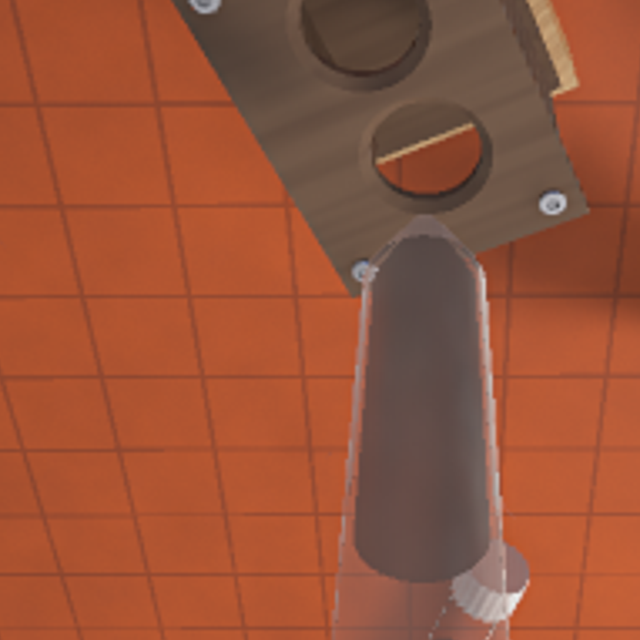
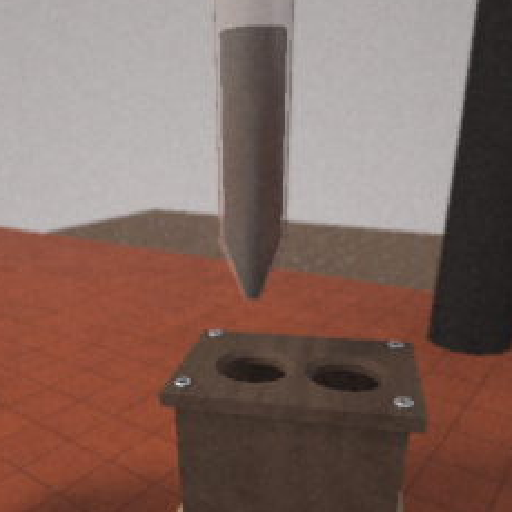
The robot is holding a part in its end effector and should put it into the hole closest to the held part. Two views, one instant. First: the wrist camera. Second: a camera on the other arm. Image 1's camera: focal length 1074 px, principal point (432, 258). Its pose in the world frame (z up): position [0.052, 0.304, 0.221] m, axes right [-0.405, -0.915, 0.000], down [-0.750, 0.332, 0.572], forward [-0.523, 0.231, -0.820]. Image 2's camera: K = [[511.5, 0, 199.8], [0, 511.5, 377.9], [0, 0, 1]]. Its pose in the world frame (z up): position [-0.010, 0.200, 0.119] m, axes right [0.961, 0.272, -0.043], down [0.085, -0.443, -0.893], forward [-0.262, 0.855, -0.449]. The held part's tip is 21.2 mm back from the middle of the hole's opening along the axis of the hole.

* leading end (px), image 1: (425, 225)
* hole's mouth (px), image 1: (426, 157)
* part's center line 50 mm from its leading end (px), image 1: (422, 439)
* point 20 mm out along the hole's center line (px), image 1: (425, 217)
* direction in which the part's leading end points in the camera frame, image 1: [0.00, -0.57, 0.82]
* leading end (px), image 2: (252, 298)
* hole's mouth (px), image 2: (254, 364)
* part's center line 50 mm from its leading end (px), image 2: (253, 107)
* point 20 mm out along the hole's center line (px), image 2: (254, 303)
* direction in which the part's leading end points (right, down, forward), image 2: [0.04, 0.89, 0.45]
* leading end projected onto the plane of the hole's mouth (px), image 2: (252, 364)
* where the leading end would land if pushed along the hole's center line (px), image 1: (425, 162)
